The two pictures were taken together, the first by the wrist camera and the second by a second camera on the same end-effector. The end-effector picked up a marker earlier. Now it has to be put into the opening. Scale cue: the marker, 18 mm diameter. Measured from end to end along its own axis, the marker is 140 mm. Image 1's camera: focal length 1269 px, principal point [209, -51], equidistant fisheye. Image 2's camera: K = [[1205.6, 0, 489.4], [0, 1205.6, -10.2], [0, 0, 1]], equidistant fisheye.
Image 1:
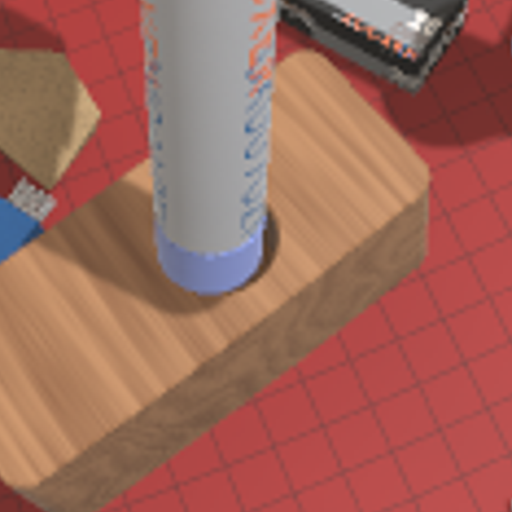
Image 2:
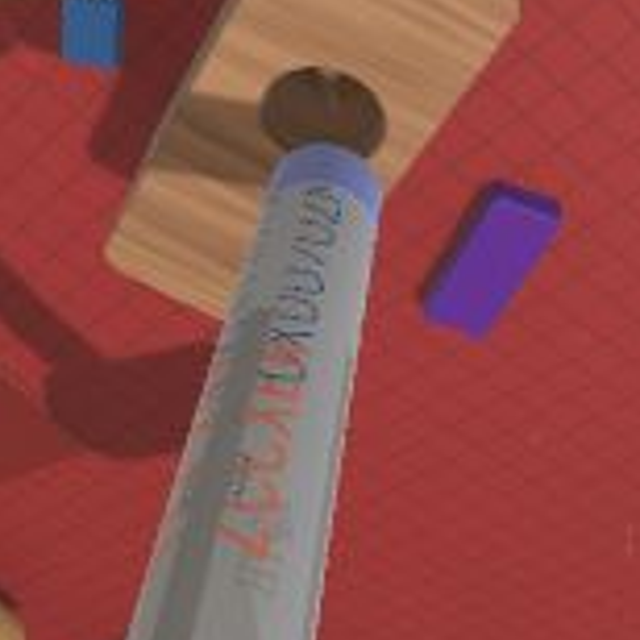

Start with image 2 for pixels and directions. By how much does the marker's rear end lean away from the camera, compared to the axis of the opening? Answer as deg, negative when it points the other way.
-11.7
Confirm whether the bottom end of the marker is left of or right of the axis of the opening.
Right
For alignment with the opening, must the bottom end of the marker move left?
Yes
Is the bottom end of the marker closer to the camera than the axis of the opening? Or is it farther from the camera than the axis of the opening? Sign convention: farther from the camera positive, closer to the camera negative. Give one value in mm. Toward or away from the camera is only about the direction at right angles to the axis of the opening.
5
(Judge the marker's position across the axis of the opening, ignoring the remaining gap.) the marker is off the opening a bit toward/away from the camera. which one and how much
away, 5 mm
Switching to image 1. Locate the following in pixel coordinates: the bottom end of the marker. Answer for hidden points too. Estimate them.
[209, 250]
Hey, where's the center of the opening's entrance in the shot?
[219, 238]
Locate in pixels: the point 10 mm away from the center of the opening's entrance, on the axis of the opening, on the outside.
[211, 216]
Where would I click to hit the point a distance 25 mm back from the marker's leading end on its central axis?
[209, 168]
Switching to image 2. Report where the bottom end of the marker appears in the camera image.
[326, 190]
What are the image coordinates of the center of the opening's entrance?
[321, 121]
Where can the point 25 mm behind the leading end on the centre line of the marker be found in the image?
[305, 276]
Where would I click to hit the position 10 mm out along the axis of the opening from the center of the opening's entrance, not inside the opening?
[310, 159]
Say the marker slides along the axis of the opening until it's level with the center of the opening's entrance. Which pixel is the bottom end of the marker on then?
[336, 150]
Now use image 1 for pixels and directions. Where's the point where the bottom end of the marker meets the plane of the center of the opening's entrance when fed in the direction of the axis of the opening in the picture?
[217, 271]
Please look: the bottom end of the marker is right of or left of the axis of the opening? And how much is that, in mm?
2 mm left
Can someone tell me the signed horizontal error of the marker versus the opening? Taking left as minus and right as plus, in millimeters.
-2 mm
